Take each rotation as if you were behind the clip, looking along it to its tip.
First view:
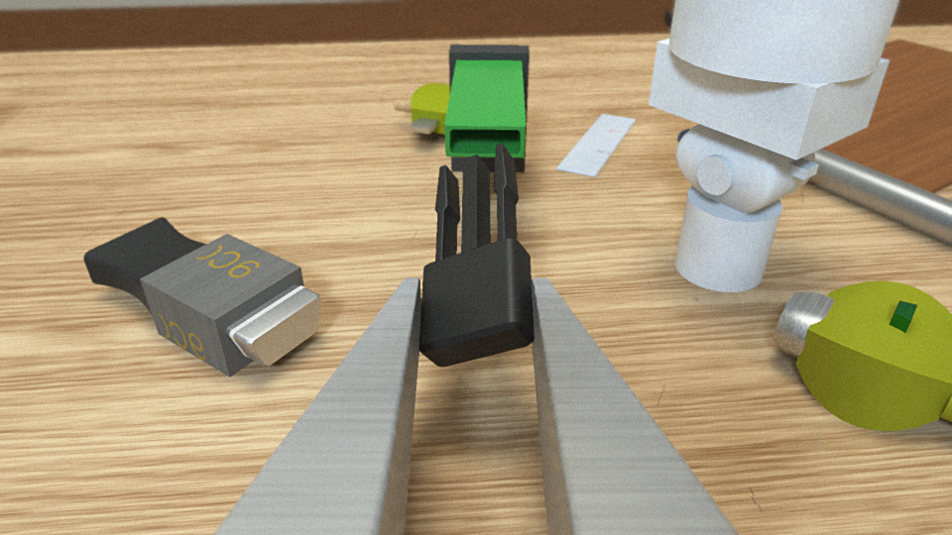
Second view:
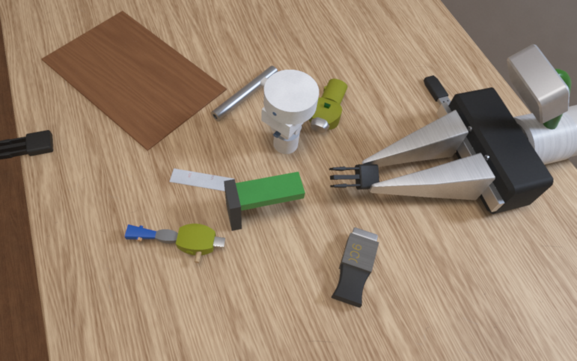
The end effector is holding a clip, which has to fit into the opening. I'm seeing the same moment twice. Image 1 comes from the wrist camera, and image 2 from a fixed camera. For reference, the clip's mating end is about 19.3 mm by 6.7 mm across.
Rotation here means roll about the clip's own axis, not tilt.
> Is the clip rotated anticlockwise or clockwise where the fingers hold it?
Anticlockwise
